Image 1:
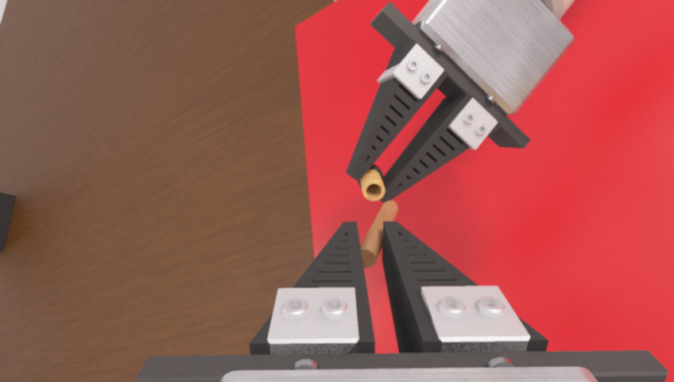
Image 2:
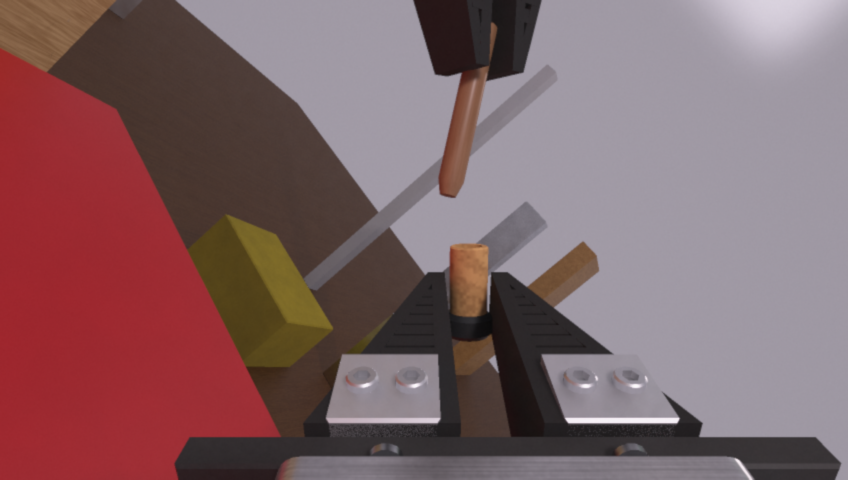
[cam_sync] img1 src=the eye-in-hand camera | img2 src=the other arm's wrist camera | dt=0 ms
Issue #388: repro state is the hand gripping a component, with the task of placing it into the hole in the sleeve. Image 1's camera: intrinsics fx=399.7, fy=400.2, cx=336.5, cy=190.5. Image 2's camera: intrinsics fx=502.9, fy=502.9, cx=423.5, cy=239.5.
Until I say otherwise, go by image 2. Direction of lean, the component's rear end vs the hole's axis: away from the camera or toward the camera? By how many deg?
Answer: Away, 14°
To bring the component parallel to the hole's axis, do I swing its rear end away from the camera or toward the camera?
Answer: Toward
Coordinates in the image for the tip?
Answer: (447, 195)
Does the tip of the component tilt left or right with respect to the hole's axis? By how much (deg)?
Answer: Left, 12°
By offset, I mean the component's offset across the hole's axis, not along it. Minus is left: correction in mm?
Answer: 5.5 mm
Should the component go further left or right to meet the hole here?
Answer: right
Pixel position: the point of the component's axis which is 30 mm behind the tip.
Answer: (472, 82)
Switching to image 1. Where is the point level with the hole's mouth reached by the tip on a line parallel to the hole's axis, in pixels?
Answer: (387, 194)
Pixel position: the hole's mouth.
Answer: (373, 191)
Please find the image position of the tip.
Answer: (391, 205)
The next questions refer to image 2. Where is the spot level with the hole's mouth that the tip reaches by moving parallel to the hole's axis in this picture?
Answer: (447, 247)
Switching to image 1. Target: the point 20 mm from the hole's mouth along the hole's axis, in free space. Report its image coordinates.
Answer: (378, 207)
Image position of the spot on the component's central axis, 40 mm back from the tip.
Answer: (369, 250)
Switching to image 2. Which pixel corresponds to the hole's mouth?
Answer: (469, 245)
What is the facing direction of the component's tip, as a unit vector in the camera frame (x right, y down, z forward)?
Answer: [-0.22, 0.97, -0.09]
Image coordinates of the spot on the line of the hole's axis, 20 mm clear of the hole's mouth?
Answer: (469, 168)
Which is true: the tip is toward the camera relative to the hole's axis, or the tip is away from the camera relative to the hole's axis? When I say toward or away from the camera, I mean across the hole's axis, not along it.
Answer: Toward
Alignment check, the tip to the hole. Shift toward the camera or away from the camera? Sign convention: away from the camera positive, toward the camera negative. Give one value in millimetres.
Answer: 3.3
